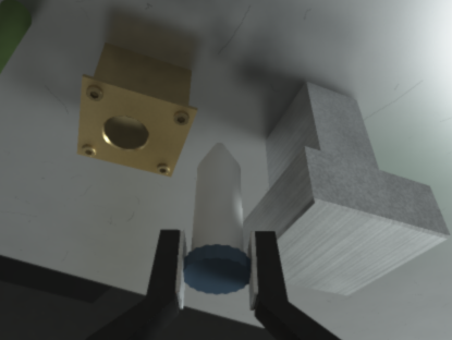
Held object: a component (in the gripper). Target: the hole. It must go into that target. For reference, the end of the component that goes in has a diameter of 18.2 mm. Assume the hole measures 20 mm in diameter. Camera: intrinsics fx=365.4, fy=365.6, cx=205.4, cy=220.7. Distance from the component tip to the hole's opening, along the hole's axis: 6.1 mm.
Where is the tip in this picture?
(219, 146)
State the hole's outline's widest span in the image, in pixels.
45 px
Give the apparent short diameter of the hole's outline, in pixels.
32 px
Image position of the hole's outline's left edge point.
(103, 131)
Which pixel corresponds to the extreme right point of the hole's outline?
(147, 137)
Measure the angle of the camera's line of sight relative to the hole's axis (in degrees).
44°
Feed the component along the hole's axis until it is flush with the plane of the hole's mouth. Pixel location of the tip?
(219, 137)
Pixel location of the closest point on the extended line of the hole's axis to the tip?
(123, 143)
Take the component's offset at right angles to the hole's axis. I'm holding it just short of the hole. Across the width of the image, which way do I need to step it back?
To the left.
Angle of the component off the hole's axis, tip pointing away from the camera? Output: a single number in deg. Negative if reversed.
5
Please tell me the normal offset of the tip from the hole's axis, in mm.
42.7 mm
